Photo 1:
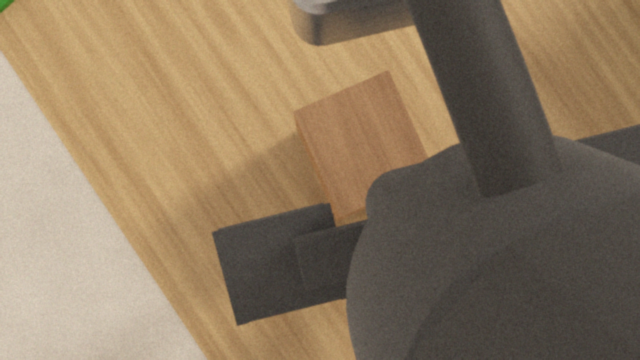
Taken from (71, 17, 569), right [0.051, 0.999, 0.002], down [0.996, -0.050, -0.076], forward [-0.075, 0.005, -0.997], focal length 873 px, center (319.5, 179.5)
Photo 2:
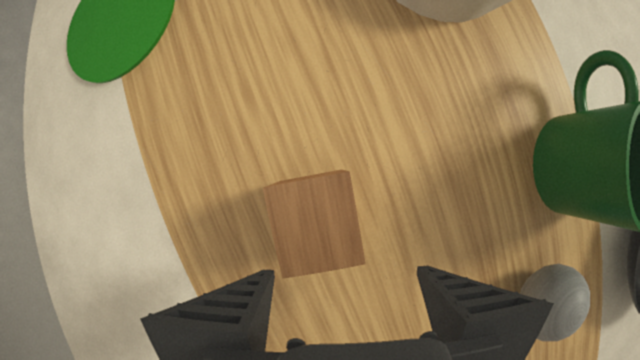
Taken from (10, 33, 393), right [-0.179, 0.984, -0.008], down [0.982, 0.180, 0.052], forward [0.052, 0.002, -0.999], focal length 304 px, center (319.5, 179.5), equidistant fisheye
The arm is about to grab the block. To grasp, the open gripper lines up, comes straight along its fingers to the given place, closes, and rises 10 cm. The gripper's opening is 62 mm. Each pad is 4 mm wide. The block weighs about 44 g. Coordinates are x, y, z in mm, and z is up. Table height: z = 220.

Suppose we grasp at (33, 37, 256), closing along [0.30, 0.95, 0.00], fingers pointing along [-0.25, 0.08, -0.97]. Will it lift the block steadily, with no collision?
Yes.
